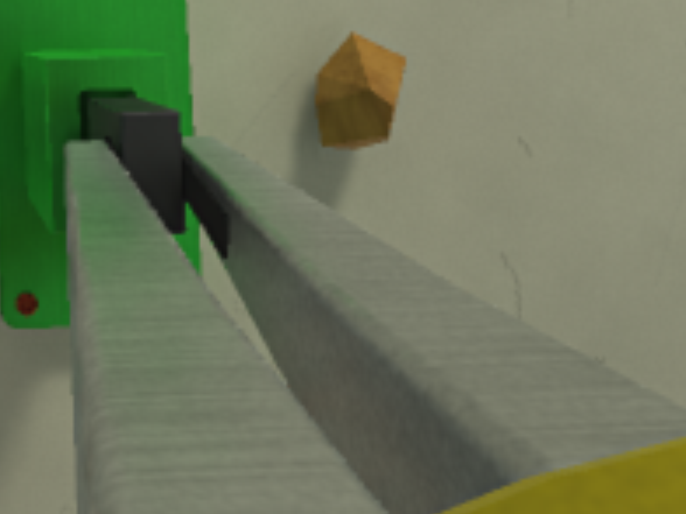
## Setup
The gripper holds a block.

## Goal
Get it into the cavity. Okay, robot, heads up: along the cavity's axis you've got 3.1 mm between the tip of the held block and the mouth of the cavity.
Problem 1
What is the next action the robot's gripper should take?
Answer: It's lined up and straight, so guide it straight in.
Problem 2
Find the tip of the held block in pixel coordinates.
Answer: x=114, y=148
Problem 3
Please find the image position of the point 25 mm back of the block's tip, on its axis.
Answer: x=149, y=170
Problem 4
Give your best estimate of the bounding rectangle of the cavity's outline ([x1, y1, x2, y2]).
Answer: [78, 88, 141, 199]
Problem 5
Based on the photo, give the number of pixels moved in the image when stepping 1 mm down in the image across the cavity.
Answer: 5.7
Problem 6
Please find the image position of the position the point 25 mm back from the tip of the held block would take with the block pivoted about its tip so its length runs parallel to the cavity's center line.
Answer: x=149, y=170
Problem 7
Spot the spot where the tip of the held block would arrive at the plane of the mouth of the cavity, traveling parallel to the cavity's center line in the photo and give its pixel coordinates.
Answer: x=110, y=146
